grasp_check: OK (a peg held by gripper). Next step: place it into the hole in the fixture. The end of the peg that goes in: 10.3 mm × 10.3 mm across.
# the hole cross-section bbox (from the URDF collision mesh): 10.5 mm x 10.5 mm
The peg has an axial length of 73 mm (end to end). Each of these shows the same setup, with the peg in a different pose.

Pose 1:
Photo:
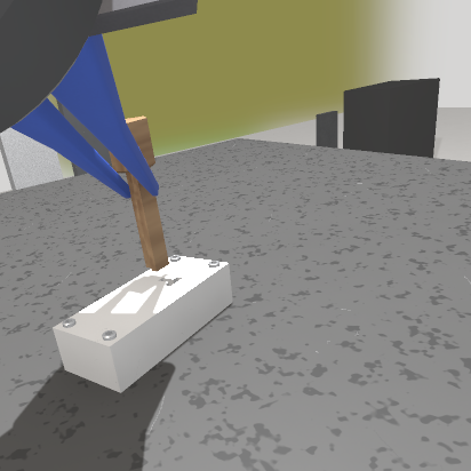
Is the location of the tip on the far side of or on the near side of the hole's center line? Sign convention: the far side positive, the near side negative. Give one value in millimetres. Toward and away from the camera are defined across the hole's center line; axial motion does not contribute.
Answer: 8.2

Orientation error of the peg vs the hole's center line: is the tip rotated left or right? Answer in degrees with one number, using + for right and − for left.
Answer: 2

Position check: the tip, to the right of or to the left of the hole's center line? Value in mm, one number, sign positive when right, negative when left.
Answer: -5.4
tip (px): (155, 267)
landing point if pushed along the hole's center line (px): (157, 276)
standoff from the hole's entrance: 5.2 mm

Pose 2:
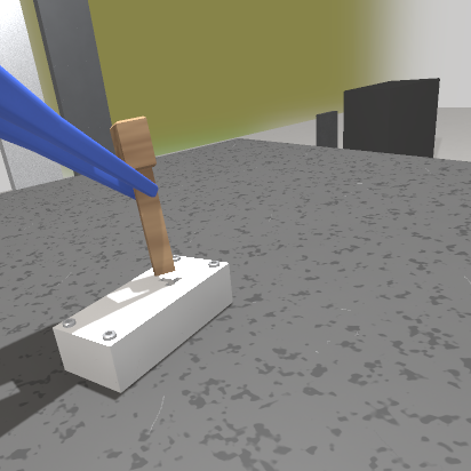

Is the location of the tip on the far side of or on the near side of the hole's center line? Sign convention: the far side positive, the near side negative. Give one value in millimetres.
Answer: -2.4

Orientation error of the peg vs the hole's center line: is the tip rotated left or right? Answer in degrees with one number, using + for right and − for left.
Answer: 4

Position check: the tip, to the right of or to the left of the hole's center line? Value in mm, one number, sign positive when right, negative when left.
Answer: -2.1
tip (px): (162, 272)
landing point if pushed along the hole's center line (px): (164, 283)
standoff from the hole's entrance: 5.8 mm

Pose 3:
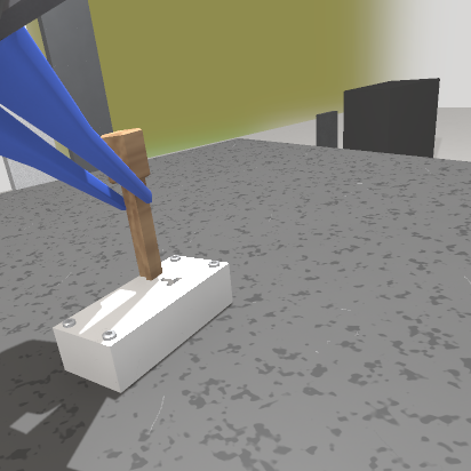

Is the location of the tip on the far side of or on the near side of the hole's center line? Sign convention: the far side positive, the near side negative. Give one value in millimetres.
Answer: 9.3

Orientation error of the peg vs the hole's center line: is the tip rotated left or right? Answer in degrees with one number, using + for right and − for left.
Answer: 1

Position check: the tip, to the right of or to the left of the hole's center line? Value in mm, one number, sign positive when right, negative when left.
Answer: -9.2
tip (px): (149, 276)
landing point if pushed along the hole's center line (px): (149, 276)
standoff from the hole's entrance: 0.4 mm

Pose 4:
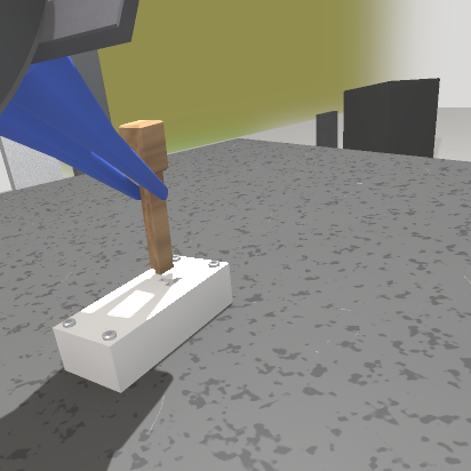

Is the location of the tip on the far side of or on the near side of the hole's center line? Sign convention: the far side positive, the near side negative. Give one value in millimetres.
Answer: 8.6

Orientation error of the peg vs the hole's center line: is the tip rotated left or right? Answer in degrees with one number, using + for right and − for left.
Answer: -2

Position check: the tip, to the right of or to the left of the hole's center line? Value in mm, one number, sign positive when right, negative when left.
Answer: -3.3
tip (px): (160, 269)
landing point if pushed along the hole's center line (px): (161, 275)
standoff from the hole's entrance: 3.4 mm

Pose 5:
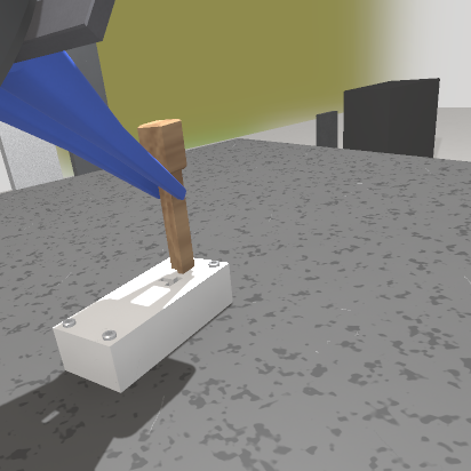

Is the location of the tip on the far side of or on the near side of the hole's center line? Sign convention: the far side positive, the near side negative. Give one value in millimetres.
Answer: 7.6

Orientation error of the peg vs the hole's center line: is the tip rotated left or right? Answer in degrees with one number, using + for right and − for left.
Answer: 0

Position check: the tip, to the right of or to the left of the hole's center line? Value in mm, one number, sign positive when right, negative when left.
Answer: 7.3
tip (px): (181, 268)
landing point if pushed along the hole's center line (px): (181, 272)
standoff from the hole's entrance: 2.0 mm
